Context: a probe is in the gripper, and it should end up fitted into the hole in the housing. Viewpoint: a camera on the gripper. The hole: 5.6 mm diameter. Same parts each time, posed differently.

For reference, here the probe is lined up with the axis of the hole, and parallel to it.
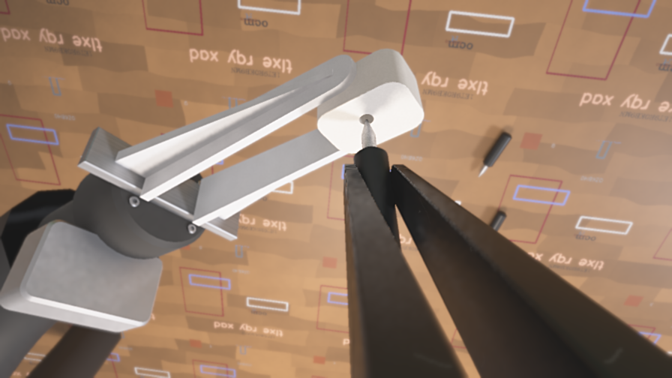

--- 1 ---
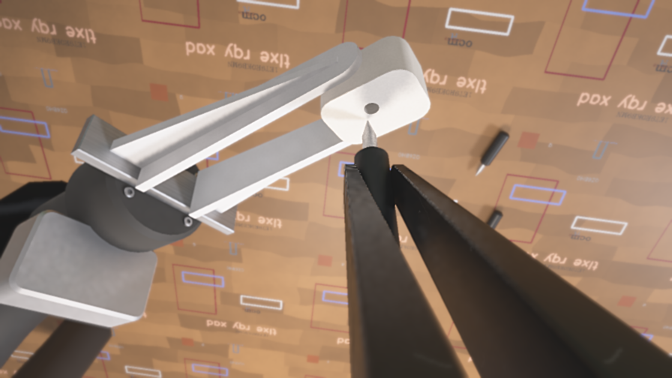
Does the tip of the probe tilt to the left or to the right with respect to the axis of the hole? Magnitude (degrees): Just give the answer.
Right, 0.7°

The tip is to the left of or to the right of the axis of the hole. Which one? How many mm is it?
Left, 1.9 mm

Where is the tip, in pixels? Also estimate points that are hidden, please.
(367, 121)

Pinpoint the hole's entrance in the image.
(371, 108)

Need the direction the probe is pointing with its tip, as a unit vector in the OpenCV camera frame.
[-0.02, -0.81, 0.59]
